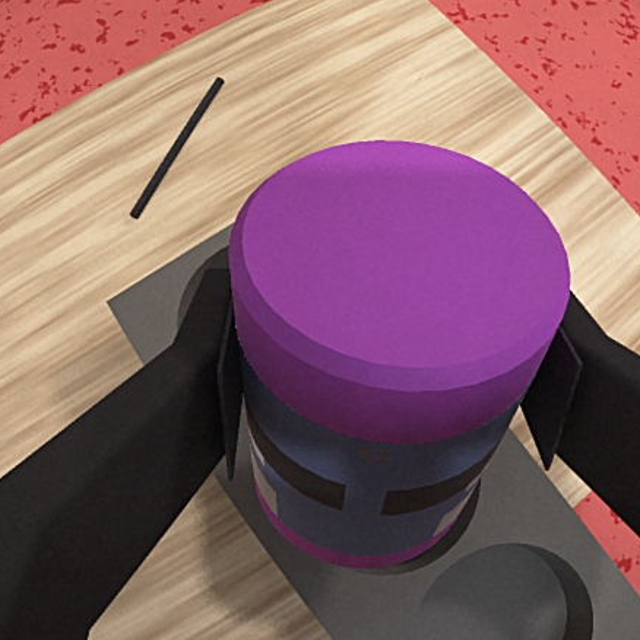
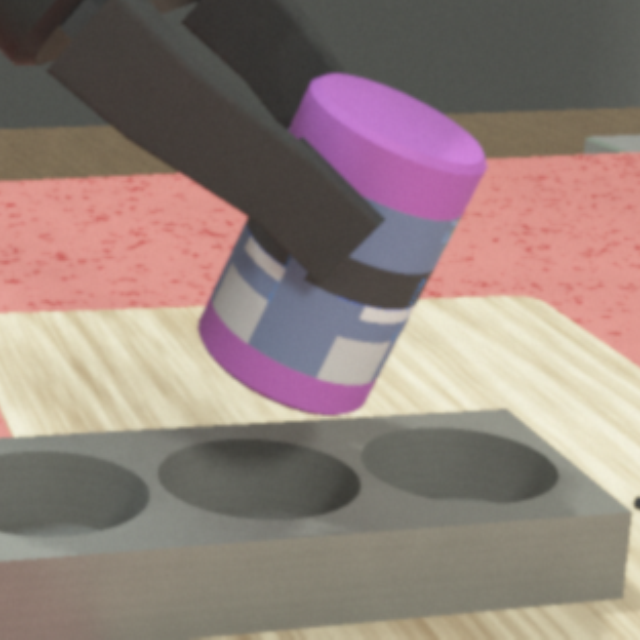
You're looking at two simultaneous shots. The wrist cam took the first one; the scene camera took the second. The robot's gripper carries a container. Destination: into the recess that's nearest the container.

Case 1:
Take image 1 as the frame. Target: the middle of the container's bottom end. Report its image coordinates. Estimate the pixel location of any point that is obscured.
(361,471)

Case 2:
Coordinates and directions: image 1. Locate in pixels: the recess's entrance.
(385,480)

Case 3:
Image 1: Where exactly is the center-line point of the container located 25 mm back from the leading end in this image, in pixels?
(372,418)

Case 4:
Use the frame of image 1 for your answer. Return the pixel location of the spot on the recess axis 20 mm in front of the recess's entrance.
(396,476)

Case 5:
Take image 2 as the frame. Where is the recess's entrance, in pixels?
(259,477)

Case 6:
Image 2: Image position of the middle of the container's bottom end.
(279,365)

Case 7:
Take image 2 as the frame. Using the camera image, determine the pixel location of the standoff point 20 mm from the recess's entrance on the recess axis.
(263,405)

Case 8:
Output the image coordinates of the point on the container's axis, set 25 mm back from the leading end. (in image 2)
(318,286)

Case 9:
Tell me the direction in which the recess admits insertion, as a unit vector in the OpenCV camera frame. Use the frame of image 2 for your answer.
[-0.06, 0.97, 0.22]

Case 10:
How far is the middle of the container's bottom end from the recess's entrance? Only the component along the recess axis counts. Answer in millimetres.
28.4 mm

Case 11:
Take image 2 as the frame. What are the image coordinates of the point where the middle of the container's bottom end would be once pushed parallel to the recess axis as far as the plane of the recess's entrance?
(272,465)

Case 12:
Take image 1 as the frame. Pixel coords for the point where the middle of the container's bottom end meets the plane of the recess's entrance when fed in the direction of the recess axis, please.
(352,477)

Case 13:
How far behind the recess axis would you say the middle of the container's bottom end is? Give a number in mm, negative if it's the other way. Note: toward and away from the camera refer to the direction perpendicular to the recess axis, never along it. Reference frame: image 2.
8.7

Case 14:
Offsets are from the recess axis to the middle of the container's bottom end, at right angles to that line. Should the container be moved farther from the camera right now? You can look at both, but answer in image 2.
No

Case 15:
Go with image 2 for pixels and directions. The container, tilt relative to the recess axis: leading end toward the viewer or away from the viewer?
away

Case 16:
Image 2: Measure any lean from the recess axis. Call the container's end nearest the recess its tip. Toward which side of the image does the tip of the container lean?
Left

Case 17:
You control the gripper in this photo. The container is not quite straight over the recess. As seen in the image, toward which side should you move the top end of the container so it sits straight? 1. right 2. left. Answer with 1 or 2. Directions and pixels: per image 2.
2

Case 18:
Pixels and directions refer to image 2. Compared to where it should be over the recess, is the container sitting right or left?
right

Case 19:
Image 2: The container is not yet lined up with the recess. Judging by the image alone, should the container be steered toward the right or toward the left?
Toward the left
